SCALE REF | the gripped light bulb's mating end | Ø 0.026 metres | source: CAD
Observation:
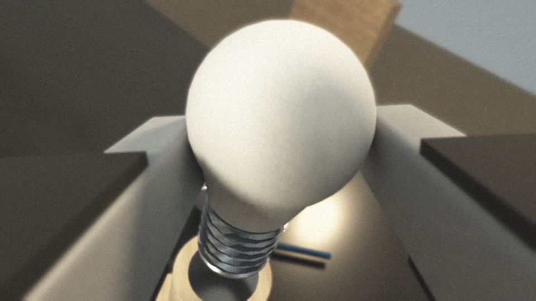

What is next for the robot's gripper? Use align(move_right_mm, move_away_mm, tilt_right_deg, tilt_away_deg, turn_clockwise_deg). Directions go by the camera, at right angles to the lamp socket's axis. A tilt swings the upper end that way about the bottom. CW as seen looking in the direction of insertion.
align(-0.2, 0.0, 0, 0, 0)
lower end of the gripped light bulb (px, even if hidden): [234, 244]
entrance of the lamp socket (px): [224, 271]
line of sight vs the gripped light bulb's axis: 35 deg
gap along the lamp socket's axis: 18 mm
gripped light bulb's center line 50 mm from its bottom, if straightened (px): [275, 130]
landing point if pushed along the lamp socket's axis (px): [224, 271]
